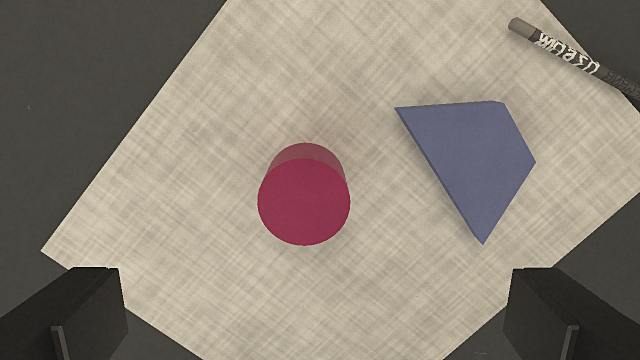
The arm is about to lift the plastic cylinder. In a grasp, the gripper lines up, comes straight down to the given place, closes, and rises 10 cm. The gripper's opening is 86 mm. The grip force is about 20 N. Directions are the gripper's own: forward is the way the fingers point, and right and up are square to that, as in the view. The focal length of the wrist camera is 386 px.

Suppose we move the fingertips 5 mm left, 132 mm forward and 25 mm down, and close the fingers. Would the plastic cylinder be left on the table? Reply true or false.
false
